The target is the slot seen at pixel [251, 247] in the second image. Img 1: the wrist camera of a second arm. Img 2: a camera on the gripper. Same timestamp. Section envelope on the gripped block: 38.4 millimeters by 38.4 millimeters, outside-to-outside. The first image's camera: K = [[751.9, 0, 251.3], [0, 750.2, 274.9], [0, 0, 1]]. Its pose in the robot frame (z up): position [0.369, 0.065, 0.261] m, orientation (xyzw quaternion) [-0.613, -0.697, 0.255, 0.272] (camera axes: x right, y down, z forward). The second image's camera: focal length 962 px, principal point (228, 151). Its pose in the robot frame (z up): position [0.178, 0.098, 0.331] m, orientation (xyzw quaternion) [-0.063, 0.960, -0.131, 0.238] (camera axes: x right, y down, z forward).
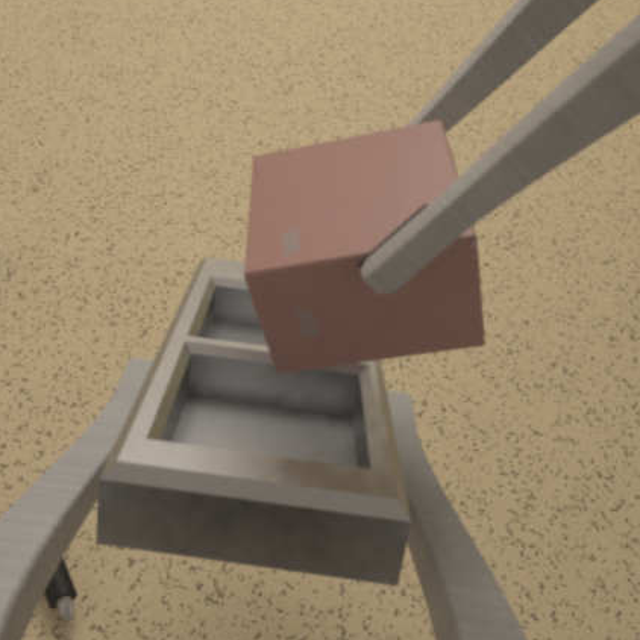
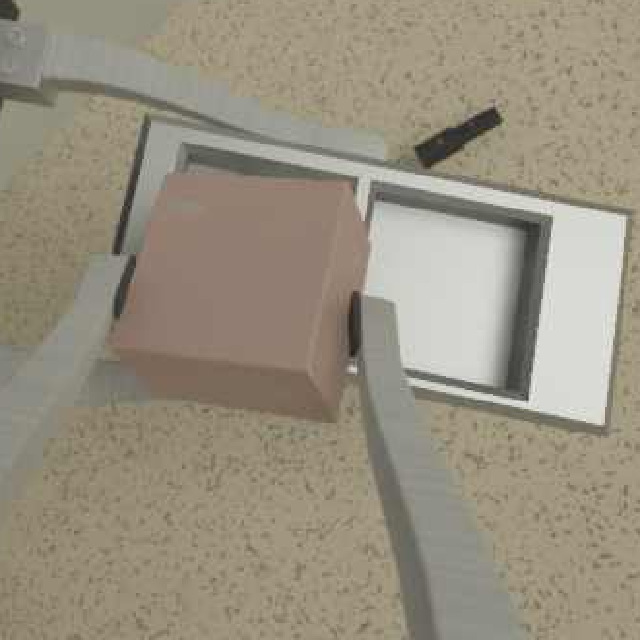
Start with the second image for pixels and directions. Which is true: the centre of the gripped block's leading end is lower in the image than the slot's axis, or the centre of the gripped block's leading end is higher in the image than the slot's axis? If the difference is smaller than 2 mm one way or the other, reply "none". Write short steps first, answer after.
Leading end at (265, 321), slot at (251, 247)
Gap along the axis ≈ 23.6 mm
Pushed straight in, it lands at (261, 326)
Its miss has a component of 78.9 px down in the image
Scale that way ≈ 4.33 px/mm
Offset = 78.9 / 4.33 = 18.2 mm
Answer: lower
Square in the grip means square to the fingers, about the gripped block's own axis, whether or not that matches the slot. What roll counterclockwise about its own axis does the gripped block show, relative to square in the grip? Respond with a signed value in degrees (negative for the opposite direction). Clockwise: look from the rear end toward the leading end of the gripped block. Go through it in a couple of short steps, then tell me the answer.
Across its leading end, its midline runs from (182, 312) to (354, 331)
Square in the fingers, that would run from (180, 320) to (355, 322)
So it's rolled about 6° clockwise
Answer: -6
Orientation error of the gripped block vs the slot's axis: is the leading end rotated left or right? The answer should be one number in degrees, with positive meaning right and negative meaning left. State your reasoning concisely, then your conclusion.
Leading end at (265, 321)
20 mm back along its center line: (238, 276)
If it were straight, that would be at (269, 315)
The difference has a component of 30.6 px left
At about 5.31 px/mm, that's 30.6 / 5.31 = 5.8 mm
Its rear end leans asin(5.8 / 20) = 17° that way, so its leading end points right
Answer: 17
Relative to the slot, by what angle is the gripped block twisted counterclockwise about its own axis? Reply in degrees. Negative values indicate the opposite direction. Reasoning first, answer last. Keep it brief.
Across its leading end, its midline runs from (182, 312) to (354, 331)
Matched to the slot, that would run from (182, 311) to (354, 332)
So it's rolled about 0°
Answer: 0
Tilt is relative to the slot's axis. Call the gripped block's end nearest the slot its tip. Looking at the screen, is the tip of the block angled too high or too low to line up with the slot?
Too low
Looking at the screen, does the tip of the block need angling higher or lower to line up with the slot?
Higher
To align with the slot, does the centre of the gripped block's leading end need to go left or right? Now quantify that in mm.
left, 2.1 mm
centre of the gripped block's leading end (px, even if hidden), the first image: (370, 292)
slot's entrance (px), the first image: (271, 397)
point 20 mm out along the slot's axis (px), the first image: (282, 308)
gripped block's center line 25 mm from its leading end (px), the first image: (350, 193)
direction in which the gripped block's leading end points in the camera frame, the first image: [0.24, 0.75, 0.62]
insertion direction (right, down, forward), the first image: [-0.10, 0.94, 0.34]
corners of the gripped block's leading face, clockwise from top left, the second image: (205, 235), (369, 248), (336, 422), (158, 395)
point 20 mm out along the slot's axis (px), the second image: (253, 236)
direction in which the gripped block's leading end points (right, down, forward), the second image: [0.29, 0.57, 0.77]
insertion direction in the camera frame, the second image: [0.00, 0.23, 0.97]
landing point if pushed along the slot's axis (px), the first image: (353, 394)
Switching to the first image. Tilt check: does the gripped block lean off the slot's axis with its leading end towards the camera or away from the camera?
away
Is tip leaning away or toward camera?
away
